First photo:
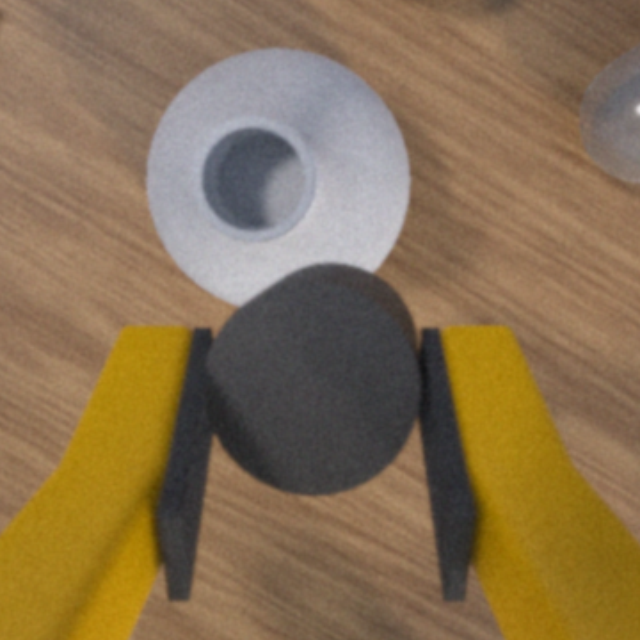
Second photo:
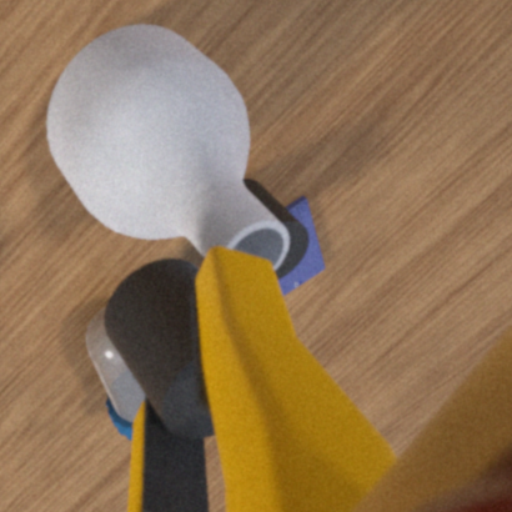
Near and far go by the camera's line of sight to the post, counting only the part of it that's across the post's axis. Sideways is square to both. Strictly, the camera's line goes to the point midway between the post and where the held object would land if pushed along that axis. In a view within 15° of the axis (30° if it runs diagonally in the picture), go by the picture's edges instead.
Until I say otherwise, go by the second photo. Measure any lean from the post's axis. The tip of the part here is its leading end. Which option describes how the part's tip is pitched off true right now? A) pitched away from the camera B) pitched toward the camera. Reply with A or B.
A
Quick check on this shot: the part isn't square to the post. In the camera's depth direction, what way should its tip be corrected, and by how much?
Toward the camera, 3°
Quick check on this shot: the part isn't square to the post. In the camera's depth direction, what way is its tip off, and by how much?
Away from the camera, 3°
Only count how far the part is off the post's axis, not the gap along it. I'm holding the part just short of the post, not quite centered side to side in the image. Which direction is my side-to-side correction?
Rightward.
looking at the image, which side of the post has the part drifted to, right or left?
left
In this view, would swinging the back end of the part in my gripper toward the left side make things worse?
No
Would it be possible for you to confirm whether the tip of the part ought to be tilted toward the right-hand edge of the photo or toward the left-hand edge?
It ought to be tilted toward the right-hand edge.
